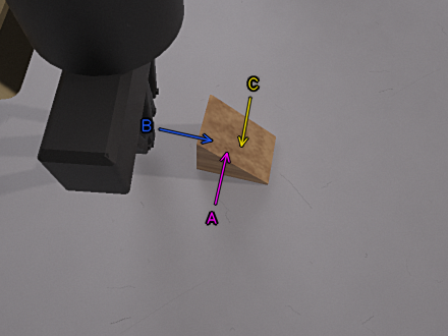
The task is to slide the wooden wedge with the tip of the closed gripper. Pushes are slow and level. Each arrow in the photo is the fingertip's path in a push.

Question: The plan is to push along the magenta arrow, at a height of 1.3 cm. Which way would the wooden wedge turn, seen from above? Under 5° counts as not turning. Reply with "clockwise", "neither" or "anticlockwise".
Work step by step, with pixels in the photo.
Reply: The push goes from [215, 204] to [226, 153].
In the photo, it goes mostly up.
The center of mass is at [228, 142].
The push's line passes through the center of mass.
Pushing up, through the center of mass, slides it with almost no turn.
Answer: neither
